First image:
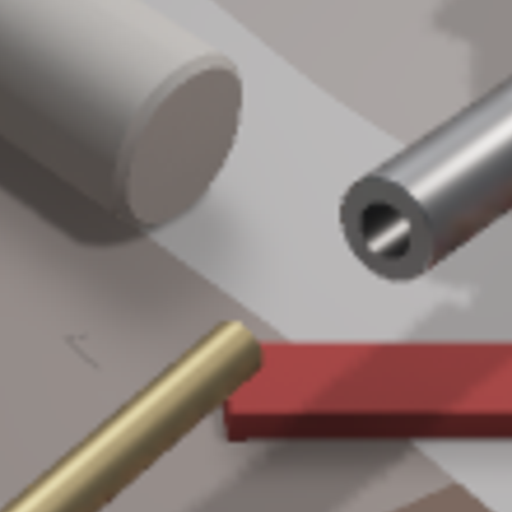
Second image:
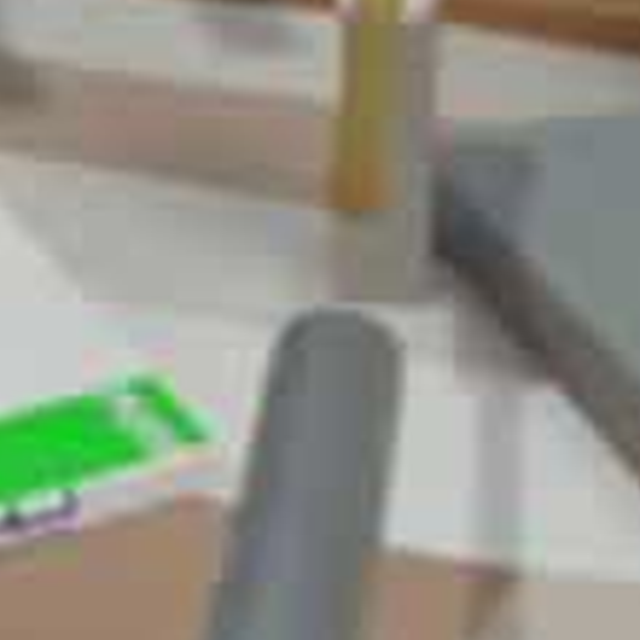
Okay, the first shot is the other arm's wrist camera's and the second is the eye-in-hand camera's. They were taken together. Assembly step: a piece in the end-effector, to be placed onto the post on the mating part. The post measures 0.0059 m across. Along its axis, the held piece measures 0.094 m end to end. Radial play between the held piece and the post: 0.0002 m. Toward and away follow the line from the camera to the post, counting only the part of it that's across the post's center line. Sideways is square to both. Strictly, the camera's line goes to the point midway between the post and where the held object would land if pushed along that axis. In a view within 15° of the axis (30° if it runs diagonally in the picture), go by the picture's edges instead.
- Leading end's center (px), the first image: (385,230)
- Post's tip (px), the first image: (238,347)
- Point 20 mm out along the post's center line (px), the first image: (357,244)
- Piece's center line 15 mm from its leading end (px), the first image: (468,172)
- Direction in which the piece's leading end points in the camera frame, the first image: [-0.61, 0.46, -0.64]
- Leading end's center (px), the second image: (338,362)
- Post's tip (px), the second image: (354,194)
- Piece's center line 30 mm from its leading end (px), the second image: (291,613)
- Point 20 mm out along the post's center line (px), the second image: (339,299)
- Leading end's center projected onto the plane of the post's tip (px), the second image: (358,217)
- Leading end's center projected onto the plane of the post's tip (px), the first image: (231,364)
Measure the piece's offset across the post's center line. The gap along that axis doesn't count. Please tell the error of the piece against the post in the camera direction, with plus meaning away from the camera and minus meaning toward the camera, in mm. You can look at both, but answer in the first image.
+2.3 mm
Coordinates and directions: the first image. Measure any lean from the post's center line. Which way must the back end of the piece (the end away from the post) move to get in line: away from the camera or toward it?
Toward it
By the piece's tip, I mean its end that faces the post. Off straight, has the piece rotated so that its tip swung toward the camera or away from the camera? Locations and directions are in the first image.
Toward the camera
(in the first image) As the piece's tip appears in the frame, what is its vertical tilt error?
Tip tilted up
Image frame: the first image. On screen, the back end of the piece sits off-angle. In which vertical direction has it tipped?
Down
